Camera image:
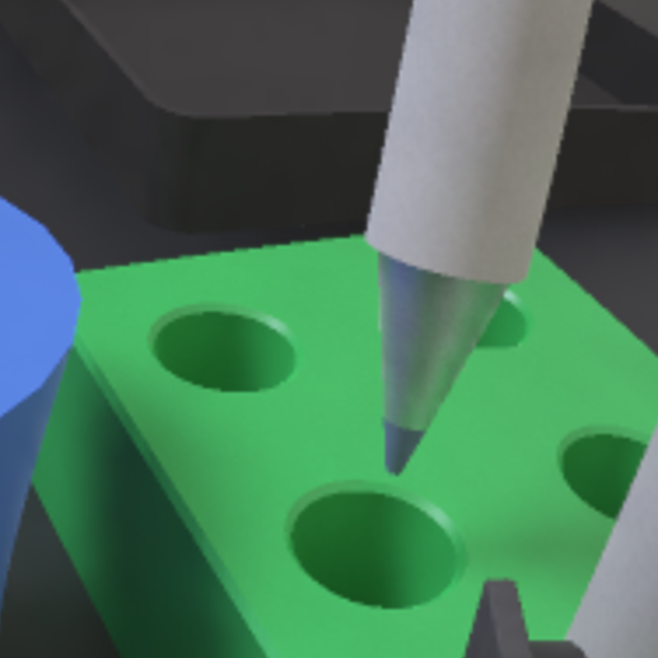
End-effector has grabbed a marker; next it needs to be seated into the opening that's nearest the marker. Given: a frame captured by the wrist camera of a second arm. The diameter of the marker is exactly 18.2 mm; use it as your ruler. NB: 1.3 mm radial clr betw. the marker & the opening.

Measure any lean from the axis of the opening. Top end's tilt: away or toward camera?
away
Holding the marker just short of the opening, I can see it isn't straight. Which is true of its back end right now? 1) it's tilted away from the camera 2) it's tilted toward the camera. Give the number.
1
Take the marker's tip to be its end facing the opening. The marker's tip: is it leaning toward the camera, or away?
toward
